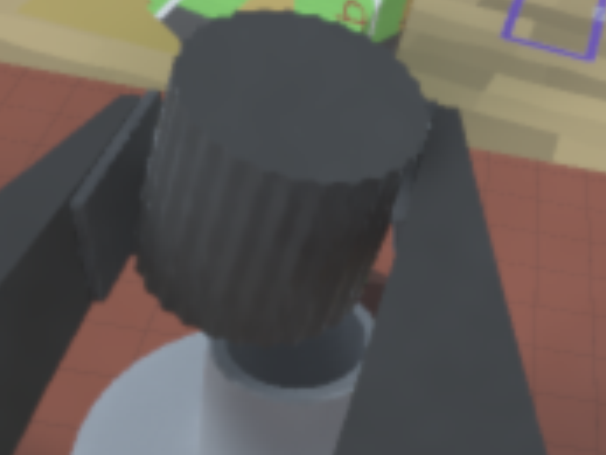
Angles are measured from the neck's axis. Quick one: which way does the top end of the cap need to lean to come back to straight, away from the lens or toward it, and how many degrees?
Away from the lens, 6°

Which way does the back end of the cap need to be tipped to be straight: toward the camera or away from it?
The back end needs to be tipped away from the camera.

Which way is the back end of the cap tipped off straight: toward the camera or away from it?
The back end is tipped toward the camera.

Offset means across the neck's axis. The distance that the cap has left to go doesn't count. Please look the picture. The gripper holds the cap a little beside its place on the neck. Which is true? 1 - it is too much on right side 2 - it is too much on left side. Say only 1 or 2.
2

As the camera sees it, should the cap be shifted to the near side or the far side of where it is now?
the near side

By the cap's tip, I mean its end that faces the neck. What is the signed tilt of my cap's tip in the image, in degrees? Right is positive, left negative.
-8°

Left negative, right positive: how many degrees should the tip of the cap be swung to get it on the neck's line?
8°
